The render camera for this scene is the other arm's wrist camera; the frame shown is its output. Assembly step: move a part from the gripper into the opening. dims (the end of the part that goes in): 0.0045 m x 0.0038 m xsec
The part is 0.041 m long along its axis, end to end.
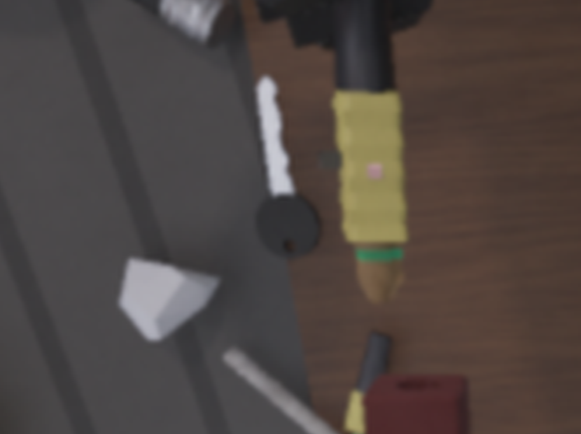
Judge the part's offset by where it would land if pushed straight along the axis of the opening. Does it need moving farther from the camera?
No.
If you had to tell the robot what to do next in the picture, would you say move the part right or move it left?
I'd say move it right.
